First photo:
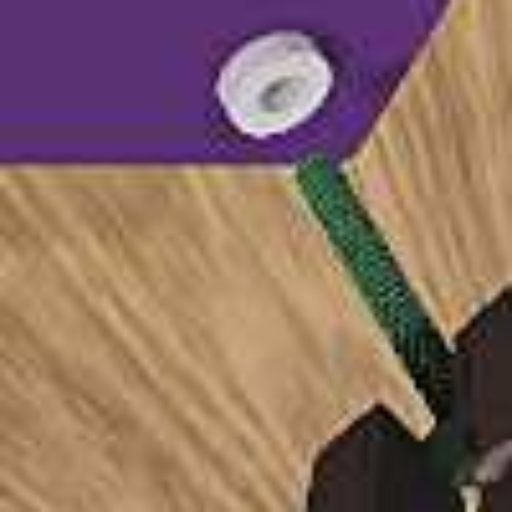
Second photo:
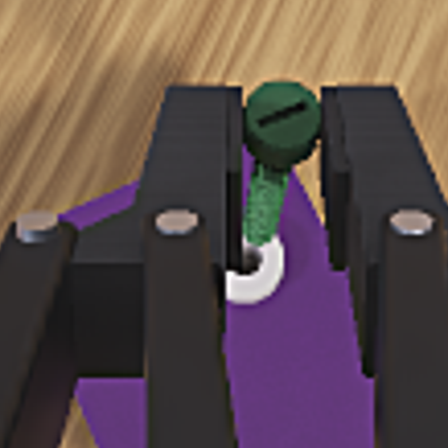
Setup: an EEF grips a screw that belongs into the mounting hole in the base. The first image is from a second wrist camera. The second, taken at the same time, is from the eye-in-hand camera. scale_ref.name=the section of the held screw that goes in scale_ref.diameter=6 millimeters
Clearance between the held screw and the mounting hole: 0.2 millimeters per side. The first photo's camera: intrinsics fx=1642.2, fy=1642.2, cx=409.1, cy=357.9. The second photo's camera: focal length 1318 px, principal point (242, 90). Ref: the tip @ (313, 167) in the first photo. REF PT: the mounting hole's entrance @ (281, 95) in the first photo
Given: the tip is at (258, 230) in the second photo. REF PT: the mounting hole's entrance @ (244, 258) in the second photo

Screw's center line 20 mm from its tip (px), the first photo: (387, 292)
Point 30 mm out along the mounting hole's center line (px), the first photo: (392, 270)
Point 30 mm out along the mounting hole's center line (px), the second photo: (250, 202)
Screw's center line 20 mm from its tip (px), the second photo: (268, 184)
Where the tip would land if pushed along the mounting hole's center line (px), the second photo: (256, 248)
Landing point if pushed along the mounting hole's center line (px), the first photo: (278, 110)

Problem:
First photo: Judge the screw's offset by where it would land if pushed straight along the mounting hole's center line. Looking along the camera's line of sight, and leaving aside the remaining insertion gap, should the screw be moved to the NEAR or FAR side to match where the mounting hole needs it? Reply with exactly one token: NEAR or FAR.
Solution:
NEAR

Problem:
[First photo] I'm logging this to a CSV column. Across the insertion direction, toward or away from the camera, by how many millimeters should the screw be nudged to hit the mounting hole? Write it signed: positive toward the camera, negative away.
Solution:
2.4

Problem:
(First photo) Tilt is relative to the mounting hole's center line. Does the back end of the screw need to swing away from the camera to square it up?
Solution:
No

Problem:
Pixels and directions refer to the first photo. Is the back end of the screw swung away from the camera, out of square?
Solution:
Yes
